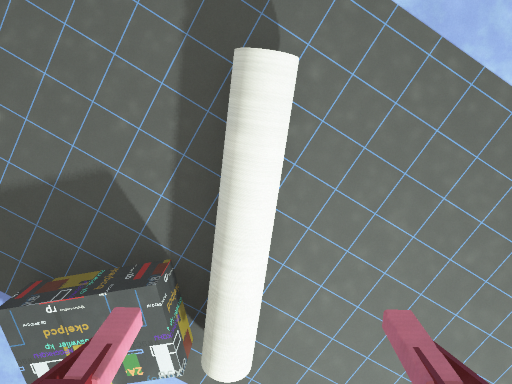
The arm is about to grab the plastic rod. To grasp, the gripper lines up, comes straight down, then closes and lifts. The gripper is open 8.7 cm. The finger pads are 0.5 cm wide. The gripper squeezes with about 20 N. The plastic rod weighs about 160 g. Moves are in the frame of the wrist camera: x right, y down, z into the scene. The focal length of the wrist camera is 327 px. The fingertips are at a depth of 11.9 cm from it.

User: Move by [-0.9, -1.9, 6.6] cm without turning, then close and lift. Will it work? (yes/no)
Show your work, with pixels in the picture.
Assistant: Open fingertips: [166, 239] and [321, 240]
Their height above the table: 3.1 cm
Way in: clear.
The fingers overlap it by 0.3 cm from their tips.
They meet a corner or a slope.
That's too steep for friction to hold.
Answer: no

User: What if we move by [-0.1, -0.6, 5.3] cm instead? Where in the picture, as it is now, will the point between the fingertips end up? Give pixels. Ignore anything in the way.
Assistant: [257, 267]
